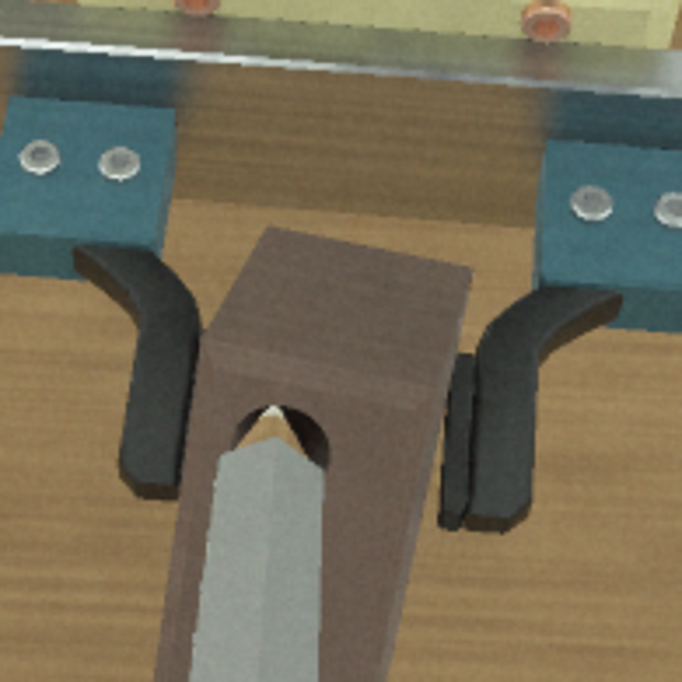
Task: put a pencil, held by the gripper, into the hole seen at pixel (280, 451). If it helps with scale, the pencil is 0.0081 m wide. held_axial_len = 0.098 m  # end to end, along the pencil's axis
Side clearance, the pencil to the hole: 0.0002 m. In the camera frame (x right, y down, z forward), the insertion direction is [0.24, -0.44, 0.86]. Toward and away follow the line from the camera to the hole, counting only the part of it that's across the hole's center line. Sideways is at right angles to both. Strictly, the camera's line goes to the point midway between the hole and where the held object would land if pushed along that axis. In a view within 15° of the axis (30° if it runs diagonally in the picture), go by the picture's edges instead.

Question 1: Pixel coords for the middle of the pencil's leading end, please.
[273, 410]
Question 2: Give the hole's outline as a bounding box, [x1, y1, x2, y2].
[230, 405, 330, 496]
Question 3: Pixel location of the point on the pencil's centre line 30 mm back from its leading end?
[256, 617]
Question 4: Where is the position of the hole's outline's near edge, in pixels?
[299, 410]
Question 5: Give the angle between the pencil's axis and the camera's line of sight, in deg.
24°
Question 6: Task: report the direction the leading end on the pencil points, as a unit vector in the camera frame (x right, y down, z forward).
[0.08, -0.44, 0.90]
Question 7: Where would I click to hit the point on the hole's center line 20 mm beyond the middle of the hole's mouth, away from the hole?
[229, 568]
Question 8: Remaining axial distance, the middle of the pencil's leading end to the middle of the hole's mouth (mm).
17.2 mm
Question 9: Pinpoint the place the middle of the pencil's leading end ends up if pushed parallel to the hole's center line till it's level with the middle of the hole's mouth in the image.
[315, 320]
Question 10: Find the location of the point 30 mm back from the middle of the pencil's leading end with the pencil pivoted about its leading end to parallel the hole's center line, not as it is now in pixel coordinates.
[176, 619]
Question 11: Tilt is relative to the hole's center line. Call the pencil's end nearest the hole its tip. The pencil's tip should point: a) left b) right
b
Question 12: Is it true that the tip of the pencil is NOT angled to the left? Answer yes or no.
no
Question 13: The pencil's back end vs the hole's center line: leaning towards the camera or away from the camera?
Towards
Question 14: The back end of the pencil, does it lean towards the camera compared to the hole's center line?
Yes
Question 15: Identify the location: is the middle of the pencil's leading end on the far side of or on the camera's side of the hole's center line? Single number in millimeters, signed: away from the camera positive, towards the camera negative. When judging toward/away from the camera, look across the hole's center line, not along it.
-12.2
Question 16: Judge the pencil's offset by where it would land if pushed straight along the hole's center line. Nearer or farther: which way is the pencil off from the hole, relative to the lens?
Nearer
